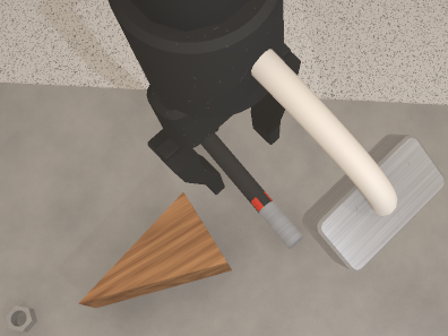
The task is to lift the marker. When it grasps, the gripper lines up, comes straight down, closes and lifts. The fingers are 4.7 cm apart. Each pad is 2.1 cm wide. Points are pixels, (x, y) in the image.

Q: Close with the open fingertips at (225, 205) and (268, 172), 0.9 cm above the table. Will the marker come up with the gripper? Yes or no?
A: Yes
